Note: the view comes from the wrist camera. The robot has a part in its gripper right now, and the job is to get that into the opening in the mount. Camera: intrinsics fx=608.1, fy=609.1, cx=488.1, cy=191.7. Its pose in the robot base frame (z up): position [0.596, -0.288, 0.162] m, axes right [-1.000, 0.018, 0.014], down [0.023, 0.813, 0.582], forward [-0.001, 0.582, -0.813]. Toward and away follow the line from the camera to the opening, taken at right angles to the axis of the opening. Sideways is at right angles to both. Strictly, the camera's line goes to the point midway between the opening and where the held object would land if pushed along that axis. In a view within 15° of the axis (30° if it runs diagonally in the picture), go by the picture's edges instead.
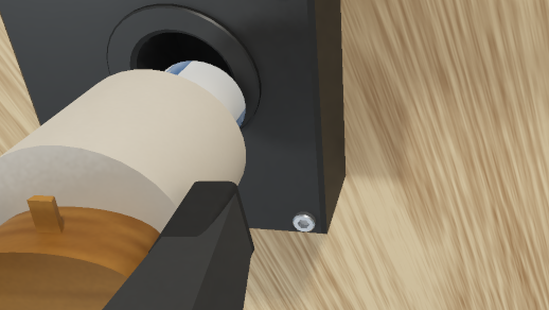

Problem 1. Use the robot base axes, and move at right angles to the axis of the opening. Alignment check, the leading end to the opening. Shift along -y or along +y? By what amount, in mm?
-y, 4.7 mm
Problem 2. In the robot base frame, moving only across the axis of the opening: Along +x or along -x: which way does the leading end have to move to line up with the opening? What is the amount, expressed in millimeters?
+x, 3.6 mm
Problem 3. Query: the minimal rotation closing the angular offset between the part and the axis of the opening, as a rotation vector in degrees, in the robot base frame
[-5, 3, 0]
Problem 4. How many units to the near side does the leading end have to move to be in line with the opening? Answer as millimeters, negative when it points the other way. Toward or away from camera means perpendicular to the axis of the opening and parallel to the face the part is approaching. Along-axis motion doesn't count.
0.5
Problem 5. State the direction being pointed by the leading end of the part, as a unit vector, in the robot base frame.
[0.06, 0.08, -1.00]
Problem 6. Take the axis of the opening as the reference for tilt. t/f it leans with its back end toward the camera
true
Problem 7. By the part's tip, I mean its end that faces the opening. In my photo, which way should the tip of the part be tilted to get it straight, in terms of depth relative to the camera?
Toward the camera
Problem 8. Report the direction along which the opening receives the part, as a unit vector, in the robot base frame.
[0.00, 0.00, -1.00]
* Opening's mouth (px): [183, 78]
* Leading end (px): [202, 100]
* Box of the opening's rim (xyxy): [134, 33, 231, 119]
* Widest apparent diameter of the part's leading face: 89 px
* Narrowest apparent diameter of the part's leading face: 70 px
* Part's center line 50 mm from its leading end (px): [99, 220]
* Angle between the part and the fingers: 6°
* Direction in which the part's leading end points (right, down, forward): [-0.07, -0.51, 0.86]
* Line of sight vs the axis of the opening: 35°
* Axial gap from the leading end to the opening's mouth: 1.8 mm
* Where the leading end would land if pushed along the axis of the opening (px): [205, 96]
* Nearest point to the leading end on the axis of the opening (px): [180, 82]
